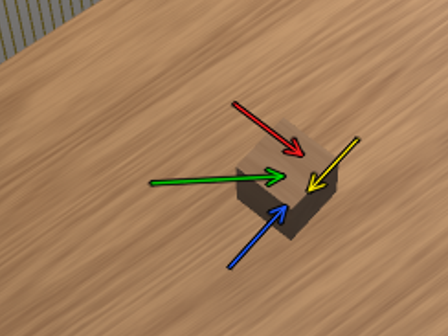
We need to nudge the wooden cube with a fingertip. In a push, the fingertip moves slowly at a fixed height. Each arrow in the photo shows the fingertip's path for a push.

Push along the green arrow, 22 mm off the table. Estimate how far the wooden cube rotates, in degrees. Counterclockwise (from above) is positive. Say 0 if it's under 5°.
0

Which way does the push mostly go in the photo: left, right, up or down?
right
